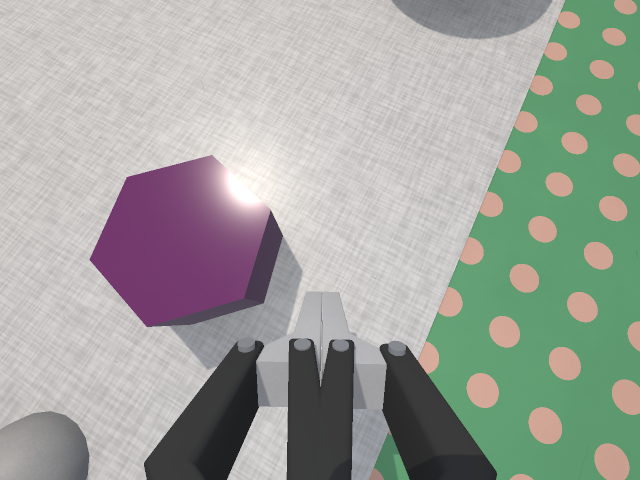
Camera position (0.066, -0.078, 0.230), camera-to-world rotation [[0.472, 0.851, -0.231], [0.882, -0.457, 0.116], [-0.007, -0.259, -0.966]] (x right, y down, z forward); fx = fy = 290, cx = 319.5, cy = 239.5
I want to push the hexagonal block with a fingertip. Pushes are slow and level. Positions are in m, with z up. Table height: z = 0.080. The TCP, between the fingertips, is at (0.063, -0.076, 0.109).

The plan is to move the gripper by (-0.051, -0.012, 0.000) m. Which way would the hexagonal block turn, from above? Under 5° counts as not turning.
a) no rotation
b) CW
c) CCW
c

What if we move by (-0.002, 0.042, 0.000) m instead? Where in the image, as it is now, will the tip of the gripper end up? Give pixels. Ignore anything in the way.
(407, 256)

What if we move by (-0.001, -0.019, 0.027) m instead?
(266, 333)

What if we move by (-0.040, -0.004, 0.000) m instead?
(271, 228)
